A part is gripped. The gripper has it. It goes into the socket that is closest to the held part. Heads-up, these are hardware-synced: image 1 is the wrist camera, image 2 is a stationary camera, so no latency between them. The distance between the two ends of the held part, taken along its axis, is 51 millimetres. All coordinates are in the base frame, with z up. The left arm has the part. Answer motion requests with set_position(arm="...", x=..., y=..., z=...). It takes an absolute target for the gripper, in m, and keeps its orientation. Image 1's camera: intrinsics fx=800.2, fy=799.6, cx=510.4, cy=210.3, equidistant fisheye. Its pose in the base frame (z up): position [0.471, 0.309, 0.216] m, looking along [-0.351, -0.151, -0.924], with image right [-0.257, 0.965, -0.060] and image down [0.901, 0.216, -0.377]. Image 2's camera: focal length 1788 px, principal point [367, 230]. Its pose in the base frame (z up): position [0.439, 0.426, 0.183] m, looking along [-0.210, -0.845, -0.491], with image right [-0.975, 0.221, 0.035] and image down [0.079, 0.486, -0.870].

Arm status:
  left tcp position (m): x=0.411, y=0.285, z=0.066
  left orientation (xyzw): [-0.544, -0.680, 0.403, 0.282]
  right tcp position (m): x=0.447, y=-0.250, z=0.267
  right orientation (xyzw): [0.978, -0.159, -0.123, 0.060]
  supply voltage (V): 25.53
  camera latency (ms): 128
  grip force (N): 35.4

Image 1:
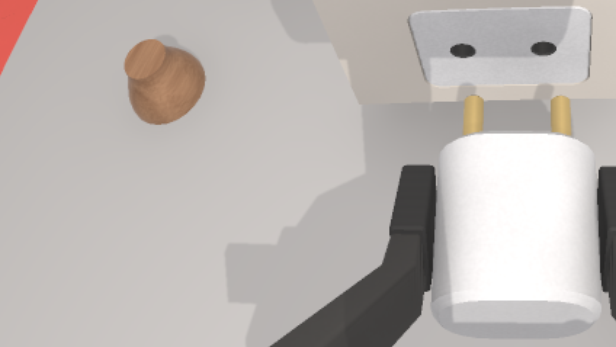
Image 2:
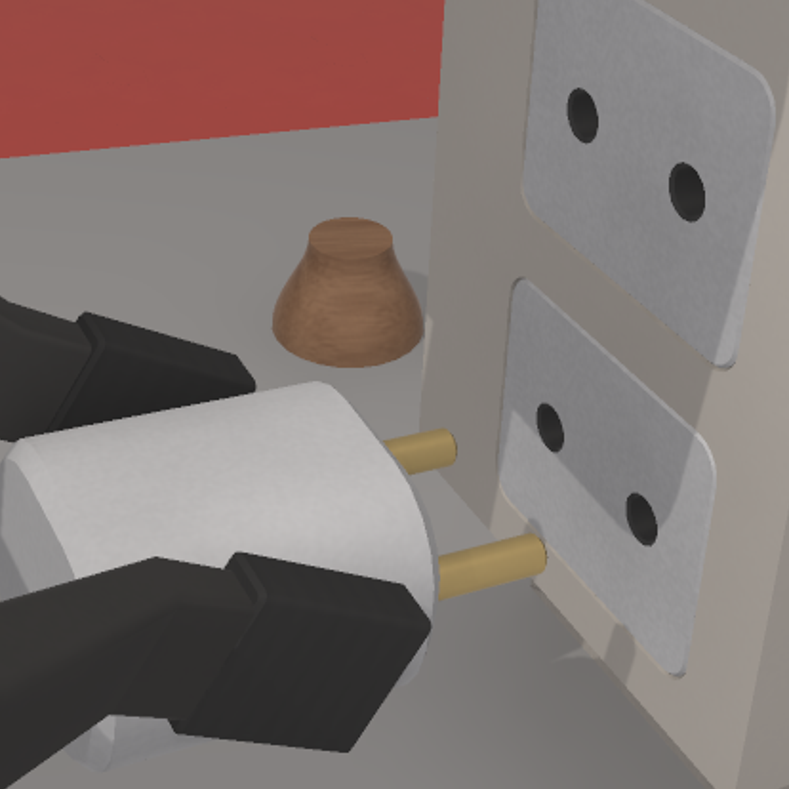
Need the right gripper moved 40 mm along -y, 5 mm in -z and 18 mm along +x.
set_position(arm="right", x=0.465, y=-0.290, z=0.262)

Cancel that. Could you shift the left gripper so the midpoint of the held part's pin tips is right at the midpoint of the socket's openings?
set_position(arm="left", x=0.396, y=0.277, z=0.062)
